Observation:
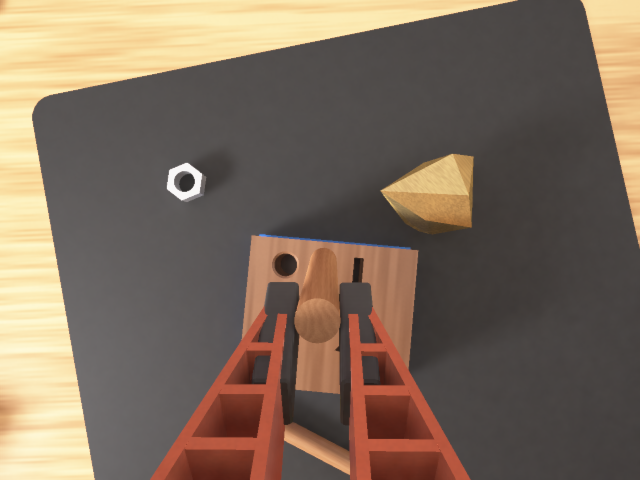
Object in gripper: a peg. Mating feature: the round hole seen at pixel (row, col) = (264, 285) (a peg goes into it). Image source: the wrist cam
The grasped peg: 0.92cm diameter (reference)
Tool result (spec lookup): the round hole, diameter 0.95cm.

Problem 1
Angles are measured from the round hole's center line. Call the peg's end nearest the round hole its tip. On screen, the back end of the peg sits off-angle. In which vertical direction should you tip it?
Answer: Up
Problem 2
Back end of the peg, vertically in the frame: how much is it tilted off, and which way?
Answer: 9°, down
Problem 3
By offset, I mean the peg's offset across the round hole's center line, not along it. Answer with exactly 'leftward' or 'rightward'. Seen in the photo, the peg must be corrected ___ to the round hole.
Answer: leftward
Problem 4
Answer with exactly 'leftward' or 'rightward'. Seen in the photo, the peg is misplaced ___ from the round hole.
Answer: rightward
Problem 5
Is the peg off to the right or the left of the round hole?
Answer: It's off to the right.
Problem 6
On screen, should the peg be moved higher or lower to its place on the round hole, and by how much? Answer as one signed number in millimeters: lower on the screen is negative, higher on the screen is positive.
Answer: -2.0 mm
